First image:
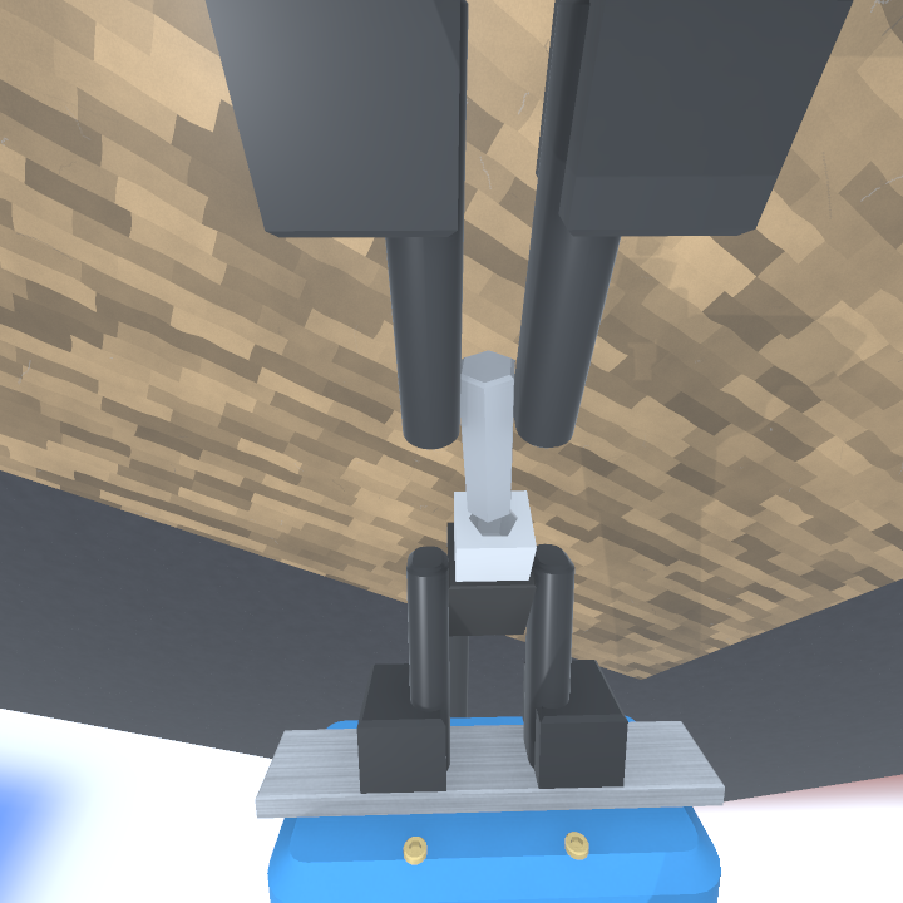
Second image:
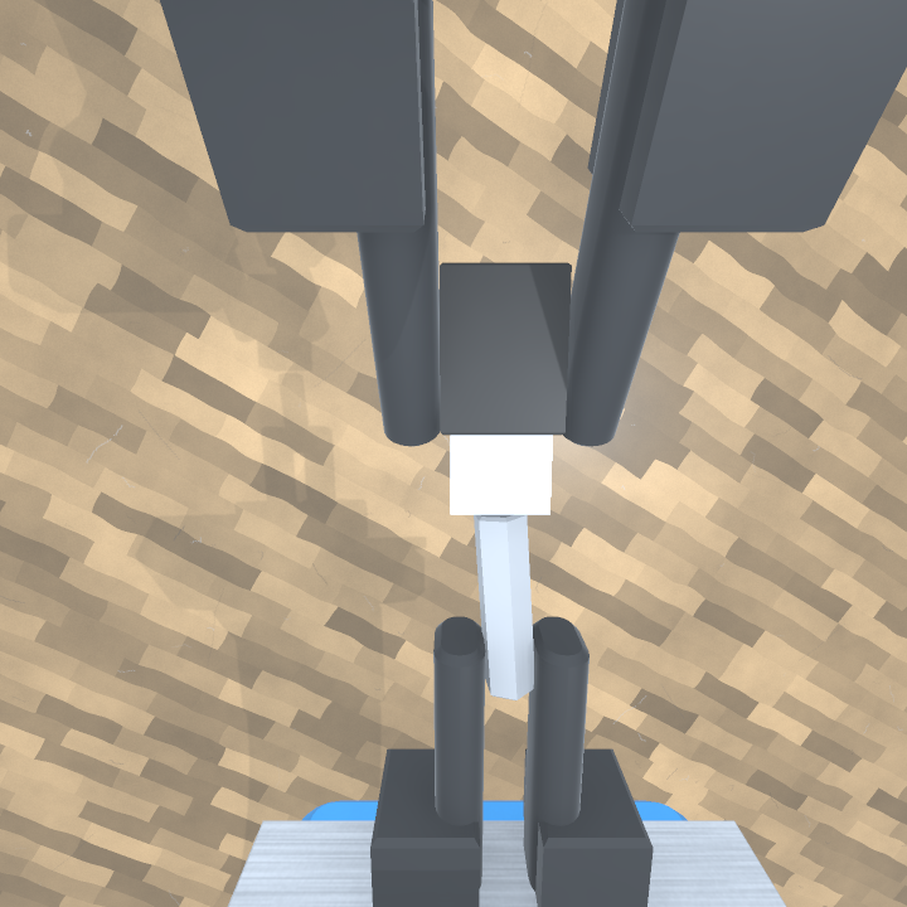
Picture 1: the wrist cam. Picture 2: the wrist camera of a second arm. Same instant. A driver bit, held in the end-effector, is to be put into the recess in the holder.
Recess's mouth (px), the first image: (493, 518)
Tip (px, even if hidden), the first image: (489, 504)
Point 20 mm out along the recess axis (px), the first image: (501, 449)
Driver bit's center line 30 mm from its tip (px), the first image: (487, 387)
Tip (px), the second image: (499, 510)
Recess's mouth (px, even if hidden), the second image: (496, 502)
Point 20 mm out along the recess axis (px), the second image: (494, 611)
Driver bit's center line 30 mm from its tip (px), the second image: (508, 665)
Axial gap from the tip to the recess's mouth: 0.002 m
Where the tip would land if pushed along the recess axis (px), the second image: (499, 499)
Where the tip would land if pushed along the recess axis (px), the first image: (489, 510)
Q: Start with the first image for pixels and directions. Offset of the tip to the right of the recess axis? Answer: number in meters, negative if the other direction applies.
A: -0.001
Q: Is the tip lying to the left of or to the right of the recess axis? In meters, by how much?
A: Left, 0.001 m
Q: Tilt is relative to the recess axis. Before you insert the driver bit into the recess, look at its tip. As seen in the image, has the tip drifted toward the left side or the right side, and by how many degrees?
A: The right side, 4 degrees
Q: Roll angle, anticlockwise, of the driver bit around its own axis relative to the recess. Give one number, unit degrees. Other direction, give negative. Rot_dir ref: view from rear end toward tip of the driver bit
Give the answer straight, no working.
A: 21
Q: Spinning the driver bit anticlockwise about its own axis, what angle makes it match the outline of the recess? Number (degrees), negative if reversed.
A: -21
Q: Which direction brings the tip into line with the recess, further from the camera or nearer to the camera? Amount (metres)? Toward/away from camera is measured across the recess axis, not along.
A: Nearer, 0.002 m
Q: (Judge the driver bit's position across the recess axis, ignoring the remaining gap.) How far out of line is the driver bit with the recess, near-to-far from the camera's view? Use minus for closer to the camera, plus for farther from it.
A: +2 mm
